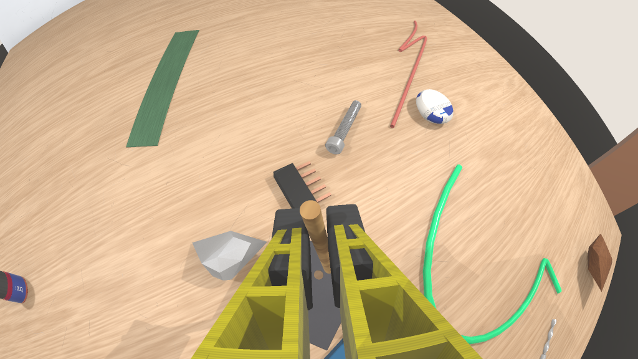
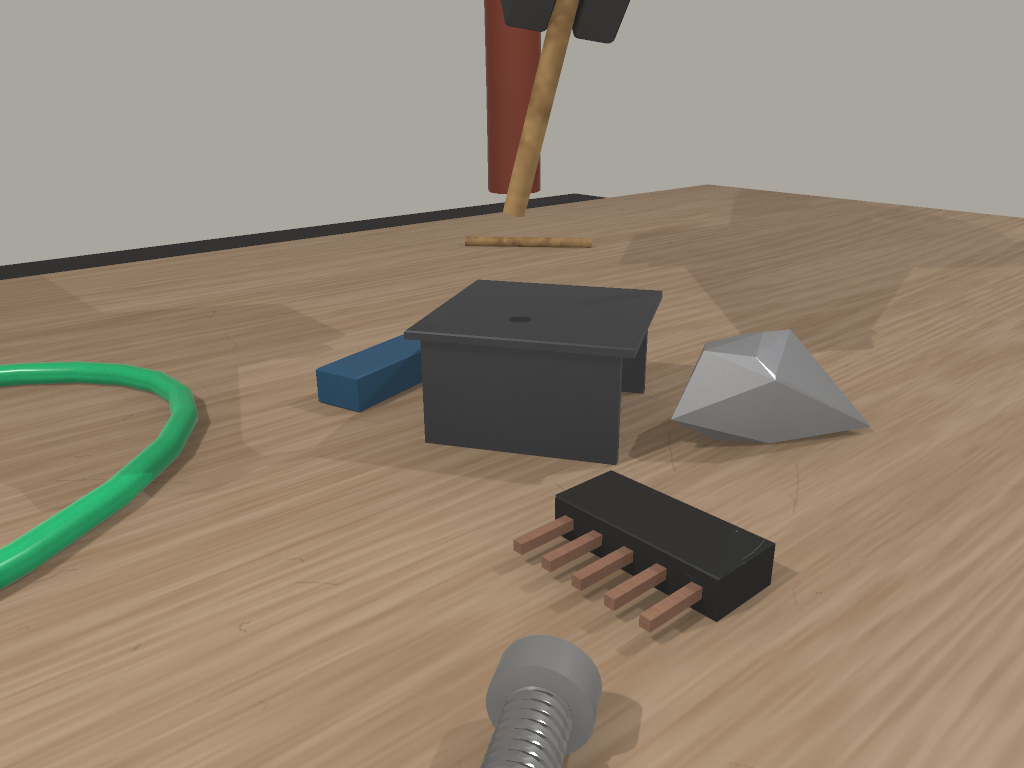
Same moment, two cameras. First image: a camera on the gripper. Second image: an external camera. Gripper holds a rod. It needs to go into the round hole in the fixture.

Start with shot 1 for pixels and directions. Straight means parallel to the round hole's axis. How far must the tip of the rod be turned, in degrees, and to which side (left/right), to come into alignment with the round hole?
13.6 degrees, left

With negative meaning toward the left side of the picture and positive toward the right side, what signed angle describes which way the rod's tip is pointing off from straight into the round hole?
+13.6°

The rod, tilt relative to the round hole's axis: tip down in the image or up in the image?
down

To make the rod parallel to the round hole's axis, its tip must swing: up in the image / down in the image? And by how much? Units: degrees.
up, 5.0°

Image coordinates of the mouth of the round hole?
[318, 274]

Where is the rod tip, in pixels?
[329, 268]

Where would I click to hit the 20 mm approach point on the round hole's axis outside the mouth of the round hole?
[323, 271]

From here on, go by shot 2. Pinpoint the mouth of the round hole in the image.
[520, 319]

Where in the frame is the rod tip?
[513, 213]

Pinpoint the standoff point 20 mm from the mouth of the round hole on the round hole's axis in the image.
[519, 243]

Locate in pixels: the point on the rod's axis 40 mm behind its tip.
[555, 44]

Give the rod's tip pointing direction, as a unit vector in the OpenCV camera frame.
[-0.24, 0.89, 0.38]

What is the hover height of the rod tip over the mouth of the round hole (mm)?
27.5 mm

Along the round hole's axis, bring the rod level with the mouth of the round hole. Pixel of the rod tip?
[514, 320]

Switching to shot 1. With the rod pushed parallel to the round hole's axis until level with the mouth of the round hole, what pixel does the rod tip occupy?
[321, 273]
